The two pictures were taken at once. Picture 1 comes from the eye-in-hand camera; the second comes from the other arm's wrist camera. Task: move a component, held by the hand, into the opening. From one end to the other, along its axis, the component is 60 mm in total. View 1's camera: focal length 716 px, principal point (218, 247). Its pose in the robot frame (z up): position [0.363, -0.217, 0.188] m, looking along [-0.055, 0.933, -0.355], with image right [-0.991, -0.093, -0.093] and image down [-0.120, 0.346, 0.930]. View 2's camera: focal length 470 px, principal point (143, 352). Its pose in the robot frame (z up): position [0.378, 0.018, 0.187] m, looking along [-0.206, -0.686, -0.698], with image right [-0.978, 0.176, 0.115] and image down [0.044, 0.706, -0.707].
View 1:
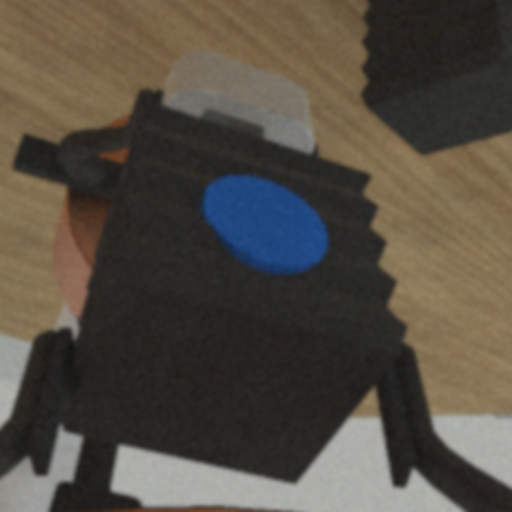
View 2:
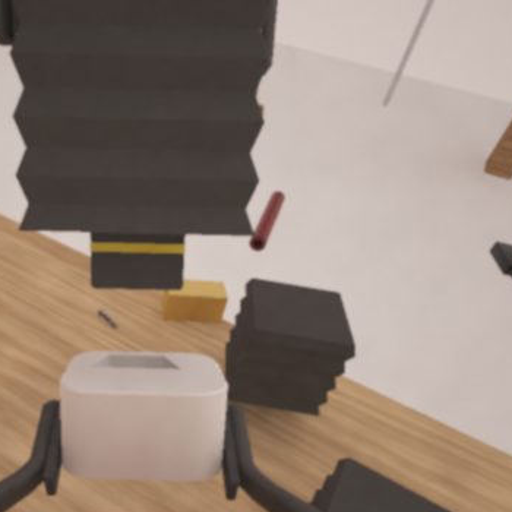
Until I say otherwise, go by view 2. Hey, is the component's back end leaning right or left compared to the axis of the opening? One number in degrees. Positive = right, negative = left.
0
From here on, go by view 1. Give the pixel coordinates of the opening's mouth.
(228, 136)
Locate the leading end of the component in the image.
(226, 181)
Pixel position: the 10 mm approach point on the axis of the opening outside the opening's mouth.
(227, 158)
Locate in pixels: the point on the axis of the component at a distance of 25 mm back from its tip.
(224, 254)
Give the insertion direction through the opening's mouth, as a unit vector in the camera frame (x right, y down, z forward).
[0.03, -0.64, 0.76]
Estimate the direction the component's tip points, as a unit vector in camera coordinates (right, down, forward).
[0.03, -0.64, 0.76]
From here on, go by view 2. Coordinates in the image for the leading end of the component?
(137, 286)
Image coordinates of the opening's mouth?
(136, 361)
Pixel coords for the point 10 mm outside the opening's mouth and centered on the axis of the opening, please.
(137, 323)
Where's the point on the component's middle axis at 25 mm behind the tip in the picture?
(139, 178)
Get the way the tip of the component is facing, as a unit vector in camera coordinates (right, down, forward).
[-0.02, 0.96, 0.27]
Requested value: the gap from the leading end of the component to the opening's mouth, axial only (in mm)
19
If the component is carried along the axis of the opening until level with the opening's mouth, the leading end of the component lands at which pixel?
(135, 361)
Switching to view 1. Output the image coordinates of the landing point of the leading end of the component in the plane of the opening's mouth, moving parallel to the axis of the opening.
(228, 136)
